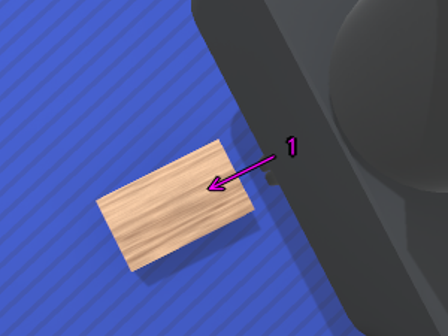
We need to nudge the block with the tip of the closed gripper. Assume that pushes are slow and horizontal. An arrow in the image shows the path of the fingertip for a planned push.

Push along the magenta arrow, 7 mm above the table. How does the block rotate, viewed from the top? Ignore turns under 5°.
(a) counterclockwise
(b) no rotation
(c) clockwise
b
